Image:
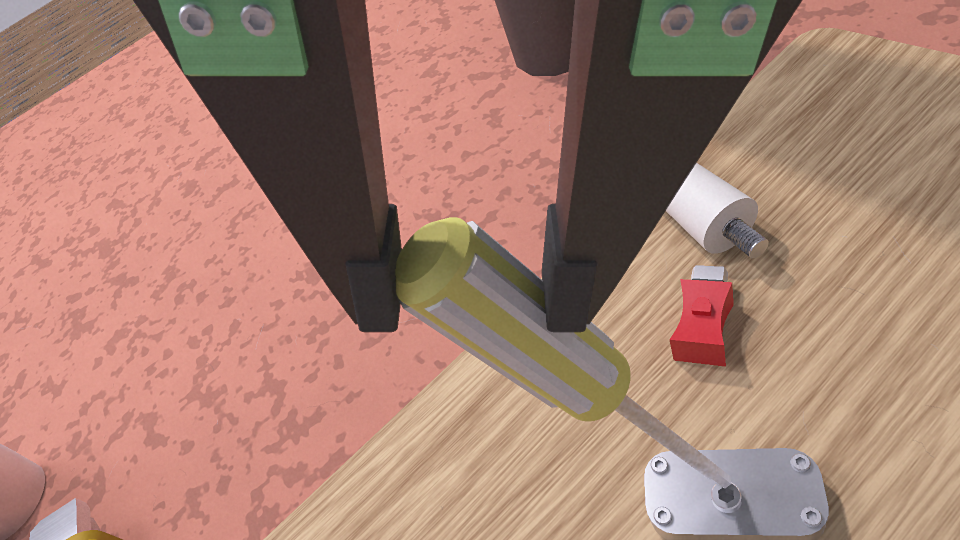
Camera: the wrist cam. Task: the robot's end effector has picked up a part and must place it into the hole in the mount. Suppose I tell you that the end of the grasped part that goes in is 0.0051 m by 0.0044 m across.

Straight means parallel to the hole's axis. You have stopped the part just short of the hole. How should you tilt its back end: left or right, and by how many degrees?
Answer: Right, 21°

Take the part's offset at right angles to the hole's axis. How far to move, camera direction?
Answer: 3 mm toward the camera.
